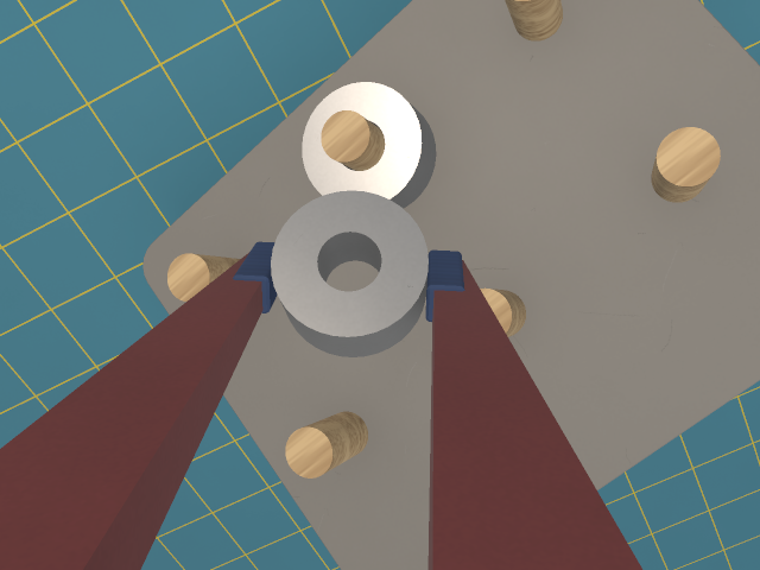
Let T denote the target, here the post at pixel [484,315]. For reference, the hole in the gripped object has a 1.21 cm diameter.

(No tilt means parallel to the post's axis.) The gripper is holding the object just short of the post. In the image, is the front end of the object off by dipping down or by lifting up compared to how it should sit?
down
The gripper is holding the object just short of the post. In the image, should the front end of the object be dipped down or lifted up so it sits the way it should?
up
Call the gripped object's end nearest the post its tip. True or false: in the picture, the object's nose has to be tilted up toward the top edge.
True
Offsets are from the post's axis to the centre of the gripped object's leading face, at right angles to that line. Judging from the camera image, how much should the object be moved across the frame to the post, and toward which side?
25.1 mm toward the right
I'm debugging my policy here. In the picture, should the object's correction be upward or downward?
Downward
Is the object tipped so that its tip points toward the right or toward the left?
Its tip points toward the left.
